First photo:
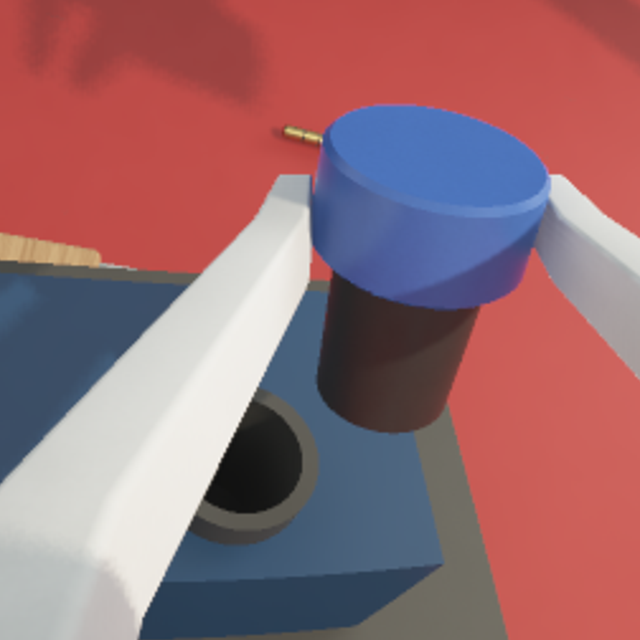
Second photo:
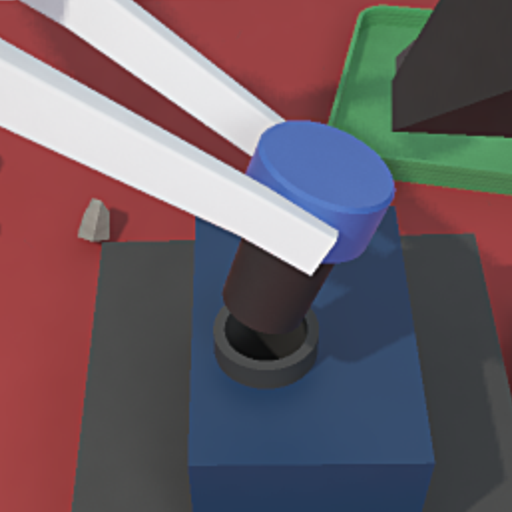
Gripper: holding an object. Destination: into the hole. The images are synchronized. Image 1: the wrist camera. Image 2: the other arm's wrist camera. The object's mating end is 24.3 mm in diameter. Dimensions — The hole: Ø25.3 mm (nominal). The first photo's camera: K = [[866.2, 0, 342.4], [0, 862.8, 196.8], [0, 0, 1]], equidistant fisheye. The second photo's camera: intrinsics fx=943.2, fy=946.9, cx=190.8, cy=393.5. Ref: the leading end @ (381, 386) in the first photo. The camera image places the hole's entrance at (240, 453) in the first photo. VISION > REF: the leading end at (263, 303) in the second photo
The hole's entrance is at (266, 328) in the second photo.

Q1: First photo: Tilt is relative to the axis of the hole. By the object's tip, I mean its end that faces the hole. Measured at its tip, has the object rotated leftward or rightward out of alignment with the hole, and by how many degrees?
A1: Rightward, 8°
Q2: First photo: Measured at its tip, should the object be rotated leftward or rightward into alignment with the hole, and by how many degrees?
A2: Leftward, 8°
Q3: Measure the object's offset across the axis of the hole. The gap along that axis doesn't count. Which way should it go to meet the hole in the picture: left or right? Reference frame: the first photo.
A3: Left
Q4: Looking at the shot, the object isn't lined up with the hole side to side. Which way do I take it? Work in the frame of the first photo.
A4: Left
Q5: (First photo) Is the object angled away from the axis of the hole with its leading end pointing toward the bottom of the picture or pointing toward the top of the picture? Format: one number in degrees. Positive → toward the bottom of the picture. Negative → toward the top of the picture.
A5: 18
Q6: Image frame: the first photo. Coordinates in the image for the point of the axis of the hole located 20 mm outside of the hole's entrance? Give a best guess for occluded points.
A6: (265, 408)
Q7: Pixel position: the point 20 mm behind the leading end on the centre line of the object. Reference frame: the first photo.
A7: (405, 294)
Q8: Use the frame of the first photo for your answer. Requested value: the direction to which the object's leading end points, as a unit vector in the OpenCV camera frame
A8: [-0.16, 0.86, 0.48]
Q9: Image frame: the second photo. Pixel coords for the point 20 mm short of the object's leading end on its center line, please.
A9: (289, 246)
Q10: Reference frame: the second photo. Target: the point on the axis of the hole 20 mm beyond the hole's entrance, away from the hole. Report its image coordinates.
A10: (266, 282)
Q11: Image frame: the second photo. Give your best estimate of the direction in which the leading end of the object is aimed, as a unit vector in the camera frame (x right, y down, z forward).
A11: [-0.28, 0.64, 0.71]
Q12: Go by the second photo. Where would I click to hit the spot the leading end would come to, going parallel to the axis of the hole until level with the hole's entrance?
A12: (262, 374)
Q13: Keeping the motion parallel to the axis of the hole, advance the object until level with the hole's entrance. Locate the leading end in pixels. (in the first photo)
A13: (327, 459)
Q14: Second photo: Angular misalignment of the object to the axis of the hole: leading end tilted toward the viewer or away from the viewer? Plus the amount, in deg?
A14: 6 degrees toward
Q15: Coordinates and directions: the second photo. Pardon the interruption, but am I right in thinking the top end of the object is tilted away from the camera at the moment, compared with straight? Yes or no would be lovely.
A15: Yes
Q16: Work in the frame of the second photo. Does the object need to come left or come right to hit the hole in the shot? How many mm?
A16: Right, 0.9 mm
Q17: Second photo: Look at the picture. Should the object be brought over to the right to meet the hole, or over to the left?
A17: right
